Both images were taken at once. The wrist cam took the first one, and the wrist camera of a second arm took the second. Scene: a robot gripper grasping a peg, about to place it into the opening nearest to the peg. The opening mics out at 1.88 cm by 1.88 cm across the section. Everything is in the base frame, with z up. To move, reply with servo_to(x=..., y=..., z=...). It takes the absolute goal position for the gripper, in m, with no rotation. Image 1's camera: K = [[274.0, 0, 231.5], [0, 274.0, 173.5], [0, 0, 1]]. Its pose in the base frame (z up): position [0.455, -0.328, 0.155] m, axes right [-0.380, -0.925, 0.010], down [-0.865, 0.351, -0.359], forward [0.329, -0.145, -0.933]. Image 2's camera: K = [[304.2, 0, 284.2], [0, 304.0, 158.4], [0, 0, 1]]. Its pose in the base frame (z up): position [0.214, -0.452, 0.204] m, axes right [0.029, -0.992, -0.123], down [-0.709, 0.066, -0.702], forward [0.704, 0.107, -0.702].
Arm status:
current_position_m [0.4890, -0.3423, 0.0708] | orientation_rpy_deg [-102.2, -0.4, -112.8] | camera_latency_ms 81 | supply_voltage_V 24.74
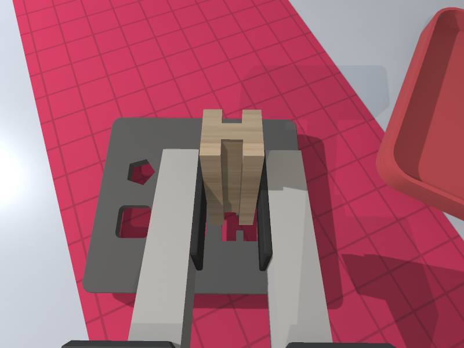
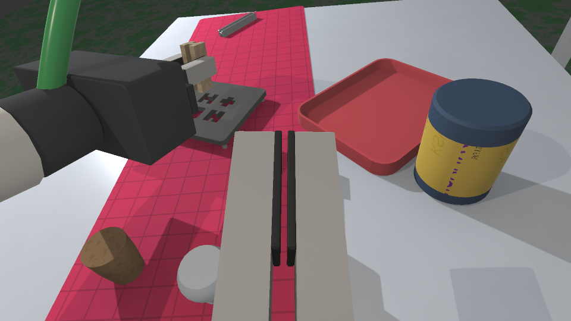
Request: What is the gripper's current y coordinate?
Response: -0.3423 m
